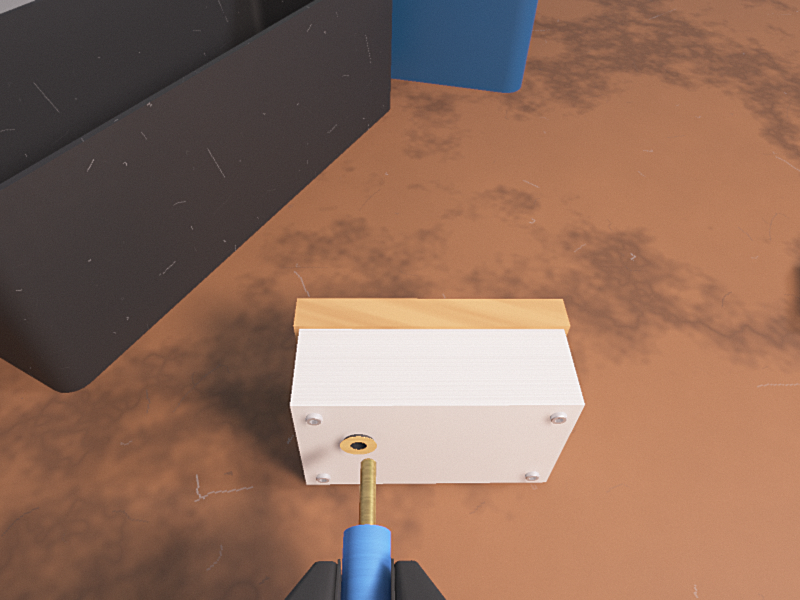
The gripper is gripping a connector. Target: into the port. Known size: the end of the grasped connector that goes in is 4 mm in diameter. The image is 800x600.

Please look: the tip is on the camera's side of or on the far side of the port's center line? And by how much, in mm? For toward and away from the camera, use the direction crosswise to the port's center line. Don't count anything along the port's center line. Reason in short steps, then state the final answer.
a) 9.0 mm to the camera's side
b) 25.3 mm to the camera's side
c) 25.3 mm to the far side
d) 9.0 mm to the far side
Tip at [368, 460], port at [358, 445]
Gap along the axis ≈ 8.8 mm
Pushed straight in, it lands at [368, 429]
Its miss has a component of 16.6 px towards the camera
Scale that way ≈ 1.84 px/mm
Offset = 16.6 / 1.84 = 9.0 mm
Answer: a

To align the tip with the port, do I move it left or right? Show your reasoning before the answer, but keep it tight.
Tip at [368, 460], port at [358, 445]
Gap along the axis ≈ 8.8 mm
Pushed straight in, it lands at [368, 429]
Its miss has a component of 9.9 px right
Scale that way ≈ 3.75 px/mm
Offset = 9.9 / 3.75 = 2.6 mm
Answer: left

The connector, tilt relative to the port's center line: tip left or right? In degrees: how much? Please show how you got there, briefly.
Tip at [368, 460]
30 mm back along its center line: [365, 589]
If it were straight, that would be at [366, 589]
The difference has a component of 0.7 px left
At about 4.62 px/mm, that's 0.7 / 4.62 = 0.2 mm
Its back end leans asin(0.2 / 30) = 0° that way
Answer: 0 deg

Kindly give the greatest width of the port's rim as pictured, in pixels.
17

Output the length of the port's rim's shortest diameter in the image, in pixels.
8

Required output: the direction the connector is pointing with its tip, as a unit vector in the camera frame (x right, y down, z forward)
[-0.02, -0.75, 0.67]
